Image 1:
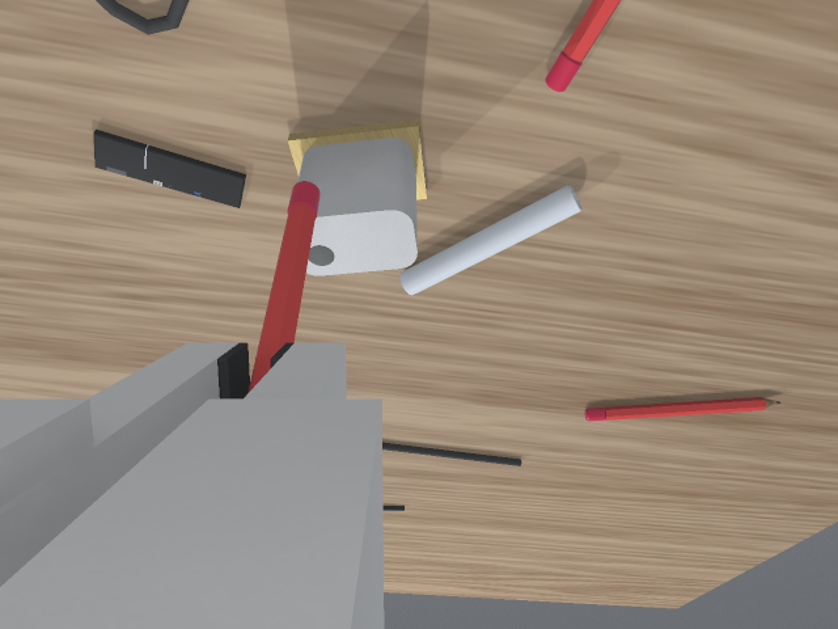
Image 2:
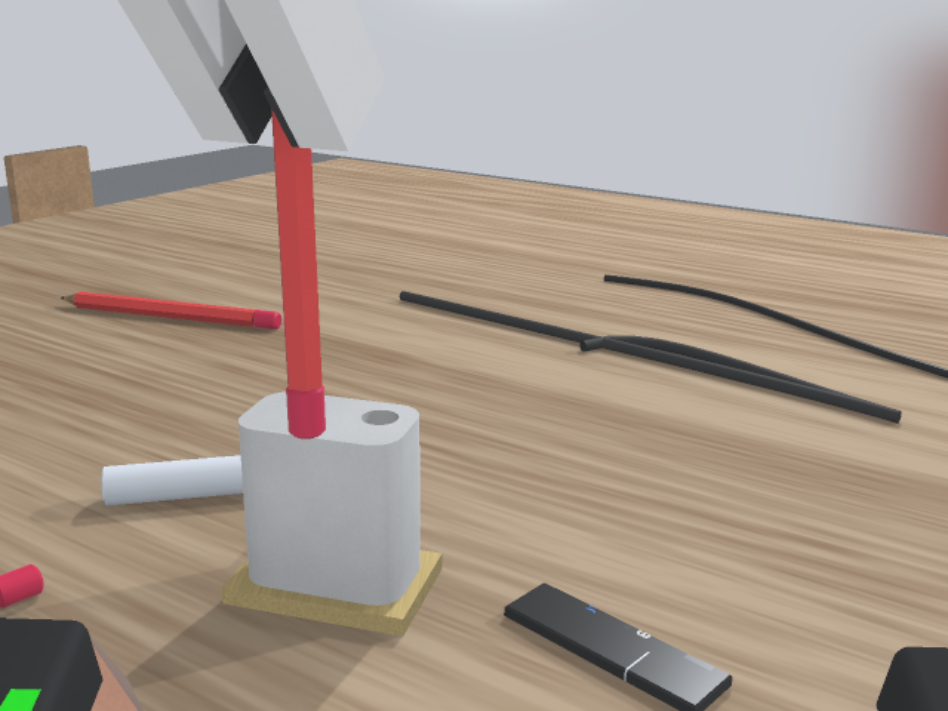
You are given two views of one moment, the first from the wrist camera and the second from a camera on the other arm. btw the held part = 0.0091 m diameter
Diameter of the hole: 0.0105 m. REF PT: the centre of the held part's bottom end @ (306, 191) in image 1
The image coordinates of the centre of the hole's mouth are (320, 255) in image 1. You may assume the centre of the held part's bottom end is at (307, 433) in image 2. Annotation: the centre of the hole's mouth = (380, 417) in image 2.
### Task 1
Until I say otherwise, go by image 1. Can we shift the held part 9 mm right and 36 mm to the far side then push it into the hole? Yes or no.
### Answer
Yes. It's already straight, so go ahead.
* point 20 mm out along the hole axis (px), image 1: (315, 292)
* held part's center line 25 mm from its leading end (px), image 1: (296, 240)
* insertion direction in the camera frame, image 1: [0.00, -0.75, 0.66]
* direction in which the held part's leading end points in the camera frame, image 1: [0.00, -0.74, 0.67]
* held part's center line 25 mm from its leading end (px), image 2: (302, 336)
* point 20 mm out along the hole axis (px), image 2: (378, 349)
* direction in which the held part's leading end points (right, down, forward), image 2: [-0.01, 0.94, 0.35]
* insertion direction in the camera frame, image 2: [-0.01, 0.94, 0.34]
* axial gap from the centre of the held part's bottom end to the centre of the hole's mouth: 10 mm
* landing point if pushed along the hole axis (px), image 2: (309, 470)
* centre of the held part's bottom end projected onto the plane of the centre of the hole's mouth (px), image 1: (310, 173)
